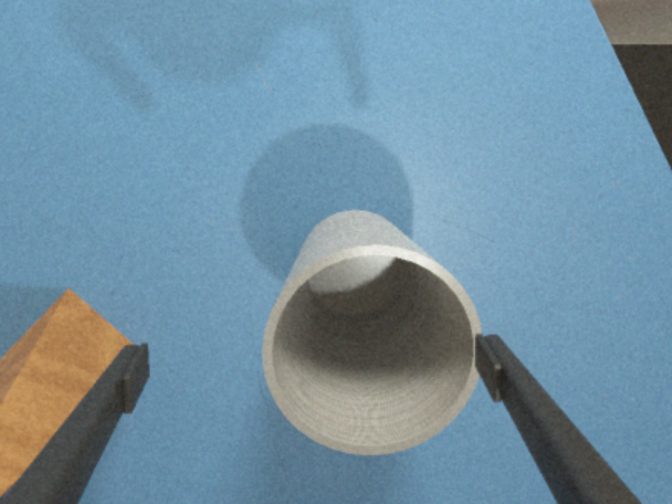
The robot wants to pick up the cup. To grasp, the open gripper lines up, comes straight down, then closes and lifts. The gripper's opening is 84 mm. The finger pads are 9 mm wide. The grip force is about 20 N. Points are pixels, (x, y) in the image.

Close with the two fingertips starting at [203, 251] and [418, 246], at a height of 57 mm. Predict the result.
A finger hits the cup on the way in.
